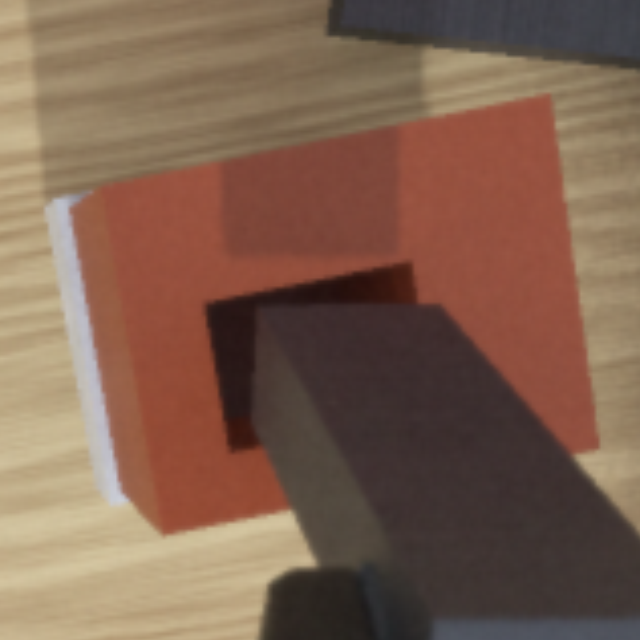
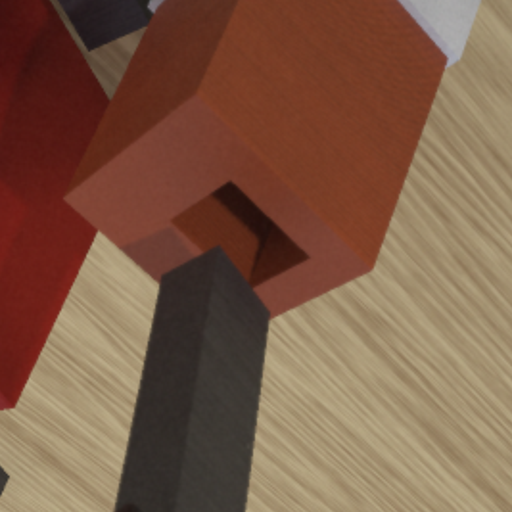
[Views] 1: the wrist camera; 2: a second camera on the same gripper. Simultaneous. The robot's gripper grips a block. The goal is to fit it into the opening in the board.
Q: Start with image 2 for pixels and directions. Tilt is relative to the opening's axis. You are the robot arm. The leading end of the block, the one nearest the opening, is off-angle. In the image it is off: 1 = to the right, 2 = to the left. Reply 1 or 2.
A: 2
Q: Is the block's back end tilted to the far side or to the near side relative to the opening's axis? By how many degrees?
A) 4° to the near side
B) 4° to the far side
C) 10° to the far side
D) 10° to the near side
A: D
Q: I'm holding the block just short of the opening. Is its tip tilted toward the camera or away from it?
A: Away from the camera.
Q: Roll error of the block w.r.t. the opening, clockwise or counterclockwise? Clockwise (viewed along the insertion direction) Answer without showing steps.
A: clockwise
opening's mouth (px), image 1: (319, 358)
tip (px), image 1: (344, 363)
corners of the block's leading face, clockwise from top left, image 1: (257, 305), (440, 303), (429, 420), (251, 422)
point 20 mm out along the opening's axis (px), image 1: (357, 363)
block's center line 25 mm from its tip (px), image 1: (395, 442)
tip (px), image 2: (216, 293)
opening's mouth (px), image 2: (238, 238)
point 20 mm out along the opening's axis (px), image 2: (202, 325)
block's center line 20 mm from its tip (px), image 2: (202, 375)
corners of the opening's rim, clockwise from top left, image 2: (168, 220), (230, 180), (310, 257), (246, 291)
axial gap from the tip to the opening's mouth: 13.0 mm
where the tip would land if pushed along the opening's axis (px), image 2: (239, 238)
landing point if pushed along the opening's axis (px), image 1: (321, 359)
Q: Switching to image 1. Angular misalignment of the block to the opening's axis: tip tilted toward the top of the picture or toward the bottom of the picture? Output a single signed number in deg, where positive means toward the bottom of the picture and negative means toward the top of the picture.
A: -13
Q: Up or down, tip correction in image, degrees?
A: Down 13°
